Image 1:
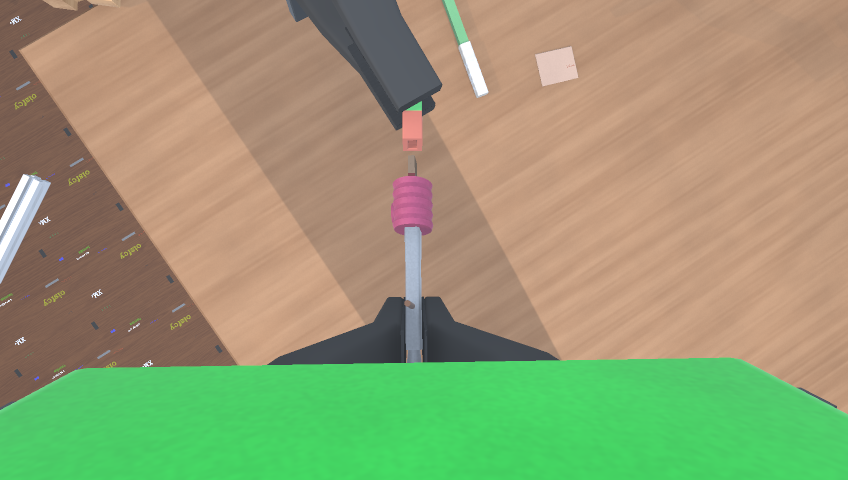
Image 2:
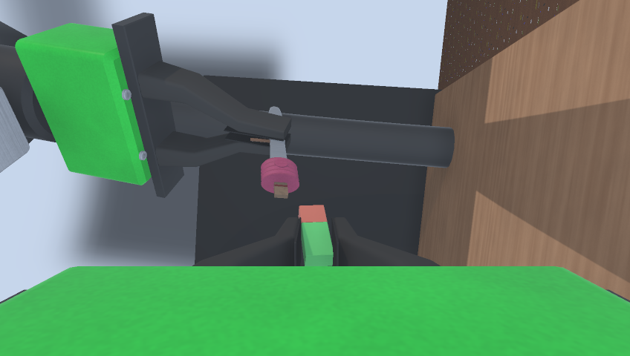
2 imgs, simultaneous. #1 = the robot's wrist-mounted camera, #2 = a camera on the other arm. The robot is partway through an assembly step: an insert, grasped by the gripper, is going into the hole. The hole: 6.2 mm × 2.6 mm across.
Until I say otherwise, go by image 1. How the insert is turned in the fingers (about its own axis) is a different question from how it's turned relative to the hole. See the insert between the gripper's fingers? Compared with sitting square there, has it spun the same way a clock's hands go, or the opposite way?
It has spun the opposite way to a clock's hands, by 6°.
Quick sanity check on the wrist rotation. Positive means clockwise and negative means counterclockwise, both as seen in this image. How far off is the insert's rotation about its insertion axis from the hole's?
-6°
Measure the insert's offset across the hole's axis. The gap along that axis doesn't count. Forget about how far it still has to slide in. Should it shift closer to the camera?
No
